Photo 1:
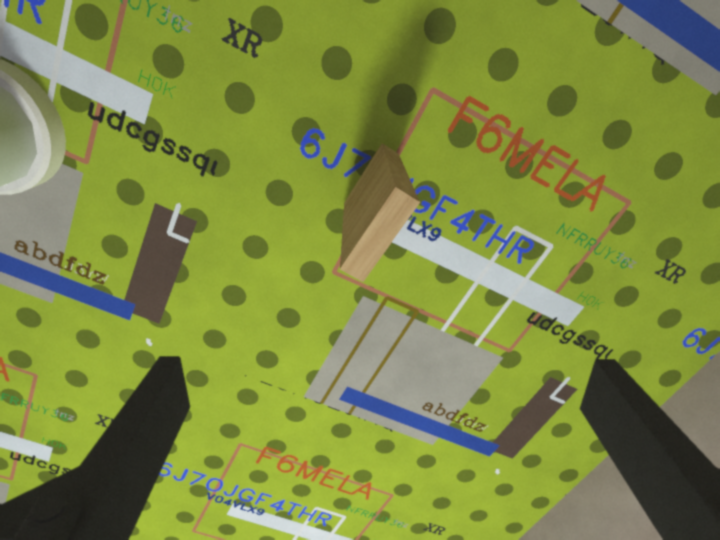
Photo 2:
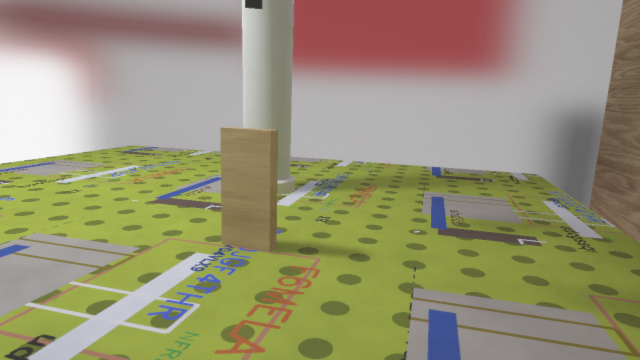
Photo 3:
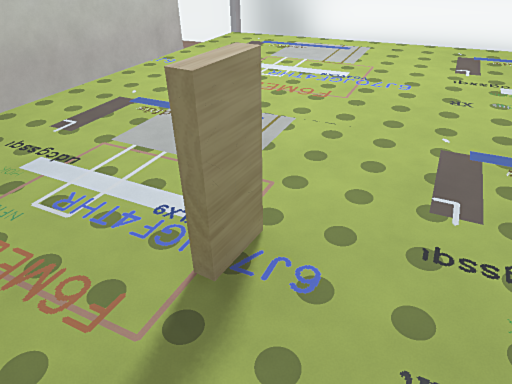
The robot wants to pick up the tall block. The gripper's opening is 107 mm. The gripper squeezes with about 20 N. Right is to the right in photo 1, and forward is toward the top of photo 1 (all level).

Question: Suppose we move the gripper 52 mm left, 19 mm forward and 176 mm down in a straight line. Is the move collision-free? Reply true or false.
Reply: false
